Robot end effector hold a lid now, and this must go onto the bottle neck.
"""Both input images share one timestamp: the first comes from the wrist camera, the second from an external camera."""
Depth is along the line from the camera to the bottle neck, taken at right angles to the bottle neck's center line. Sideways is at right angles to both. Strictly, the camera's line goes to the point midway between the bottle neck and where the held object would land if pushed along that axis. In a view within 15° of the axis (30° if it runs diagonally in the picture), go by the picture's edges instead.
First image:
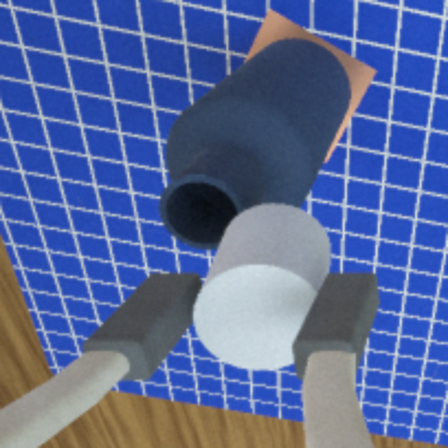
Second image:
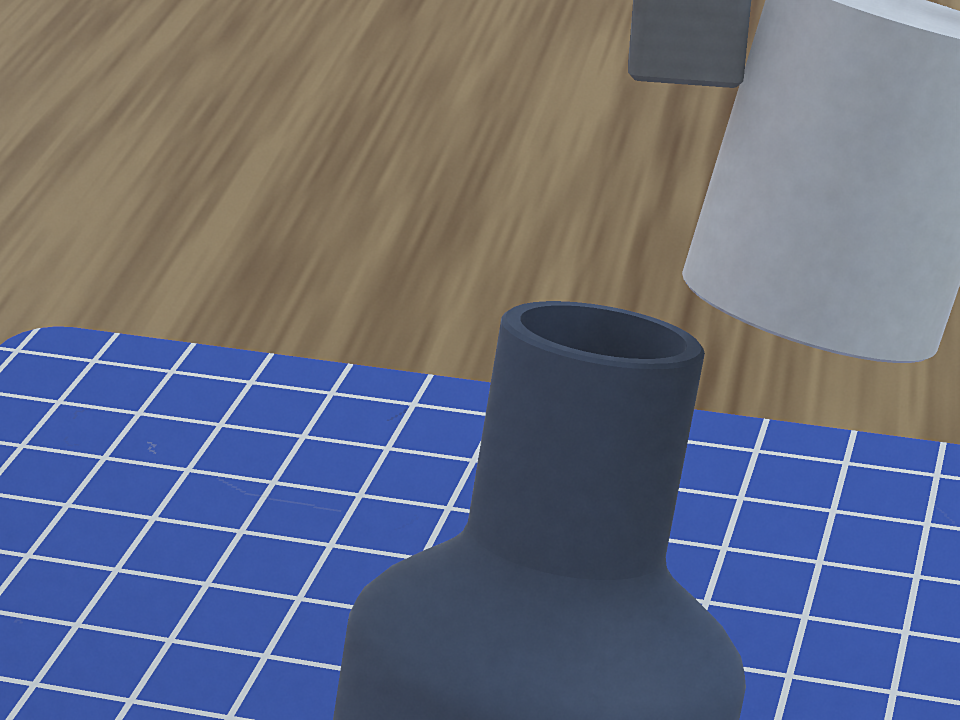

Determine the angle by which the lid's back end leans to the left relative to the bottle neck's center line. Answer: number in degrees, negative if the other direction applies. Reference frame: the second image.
-6
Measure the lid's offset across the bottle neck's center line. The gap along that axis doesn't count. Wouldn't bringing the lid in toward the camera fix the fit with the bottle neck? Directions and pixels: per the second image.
No
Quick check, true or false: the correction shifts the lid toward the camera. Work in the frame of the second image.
False
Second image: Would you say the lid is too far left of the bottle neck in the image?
No
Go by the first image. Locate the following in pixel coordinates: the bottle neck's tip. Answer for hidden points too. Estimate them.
[202, 213]
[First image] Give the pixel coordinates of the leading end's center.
[277, 250]
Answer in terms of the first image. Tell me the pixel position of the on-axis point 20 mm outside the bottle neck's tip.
[166, 258]
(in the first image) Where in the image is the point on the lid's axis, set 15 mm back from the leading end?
[268, 287]
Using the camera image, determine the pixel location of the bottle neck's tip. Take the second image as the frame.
[603, 331]
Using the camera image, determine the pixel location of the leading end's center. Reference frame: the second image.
[808, 313]
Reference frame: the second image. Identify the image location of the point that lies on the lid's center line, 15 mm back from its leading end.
[863, 140]
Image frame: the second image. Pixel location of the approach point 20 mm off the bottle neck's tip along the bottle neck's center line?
[644, 104]
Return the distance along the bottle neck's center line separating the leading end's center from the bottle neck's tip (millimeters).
6.2
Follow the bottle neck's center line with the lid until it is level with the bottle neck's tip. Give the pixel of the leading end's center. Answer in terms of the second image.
[793, 383]
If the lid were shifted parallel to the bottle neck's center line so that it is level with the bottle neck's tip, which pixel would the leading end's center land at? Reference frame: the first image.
[283, 237]
